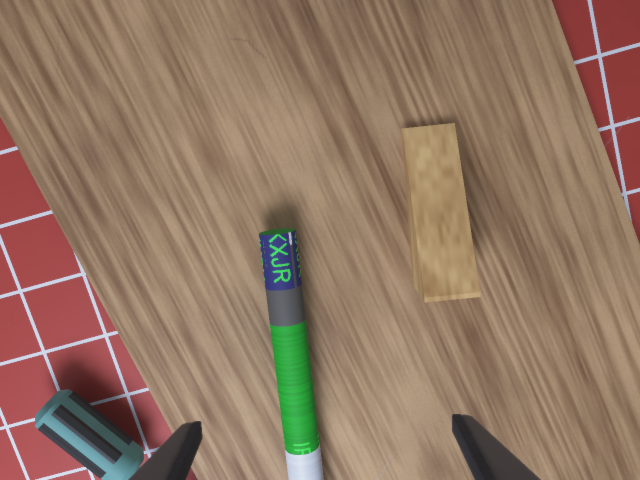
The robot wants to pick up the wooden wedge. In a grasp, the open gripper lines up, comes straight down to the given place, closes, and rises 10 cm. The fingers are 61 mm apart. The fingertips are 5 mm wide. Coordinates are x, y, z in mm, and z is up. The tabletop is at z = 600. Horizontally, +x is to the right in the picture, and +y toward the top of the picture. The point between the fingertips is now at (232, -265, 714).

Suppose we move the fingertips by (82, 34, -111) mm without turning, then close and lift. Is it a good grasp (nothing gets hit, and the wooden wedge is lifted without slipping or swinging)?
No.

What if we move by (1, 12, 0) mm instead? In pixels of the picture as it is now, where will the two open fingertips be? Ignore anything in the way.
(205, 381) and (459, 374)

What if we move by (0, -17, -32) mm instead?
(226, 425) and (423, 420)

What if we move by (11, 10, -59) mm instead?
(267, 314) and (441, 309)
